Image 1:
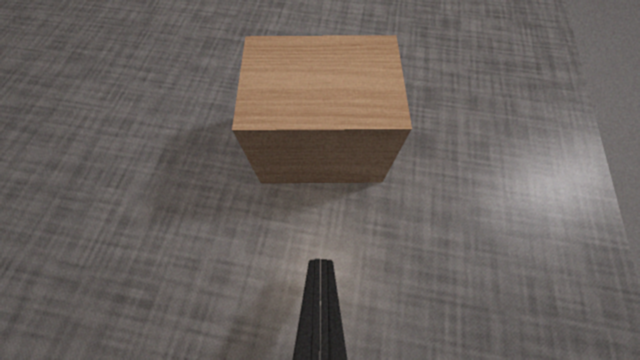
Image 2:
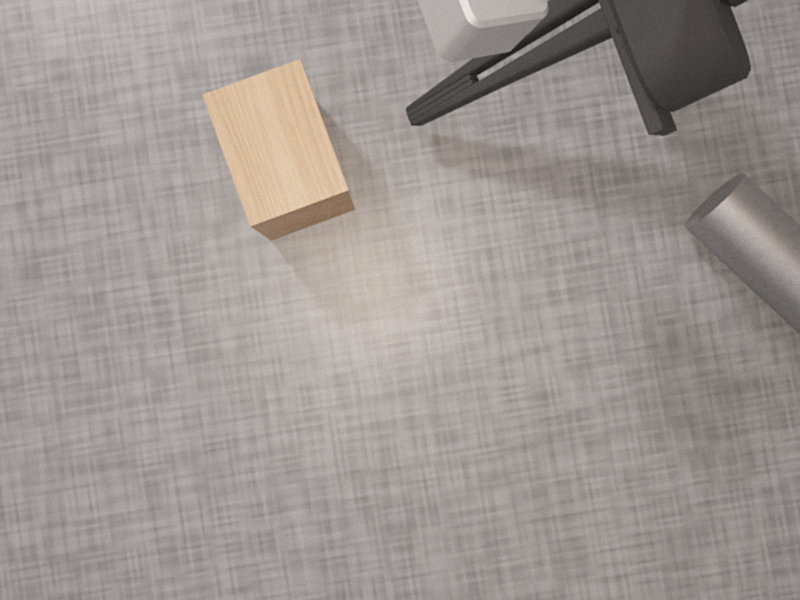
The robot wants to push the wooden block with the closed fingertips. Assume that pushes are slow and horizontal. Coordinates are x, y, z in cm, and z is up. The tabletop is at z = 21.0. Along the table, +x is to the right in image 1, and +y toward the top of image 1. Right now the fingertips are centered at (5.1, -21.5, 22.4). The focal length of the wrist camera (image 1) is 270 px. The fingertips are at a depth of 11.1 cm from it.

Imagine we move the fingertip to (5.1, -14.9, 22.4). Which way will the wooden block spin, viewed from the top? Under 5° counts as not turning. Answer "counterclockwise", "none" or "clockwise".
none
